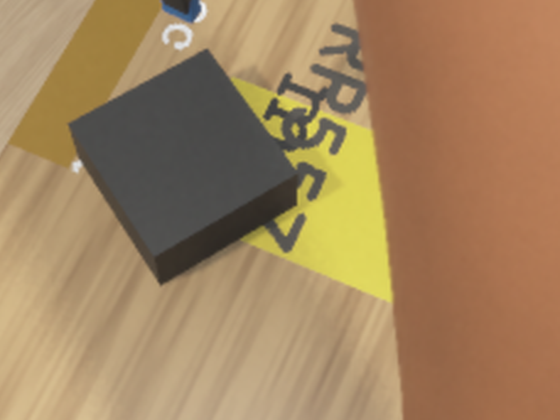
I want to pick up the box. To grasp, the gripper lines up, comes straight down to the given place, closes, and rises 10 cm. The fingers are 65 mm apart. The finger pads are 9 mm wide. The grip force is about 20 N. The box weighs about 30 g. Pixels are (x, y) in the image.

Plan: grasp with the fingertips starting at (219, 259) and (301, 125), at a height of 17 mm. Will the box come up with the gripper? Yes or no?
No
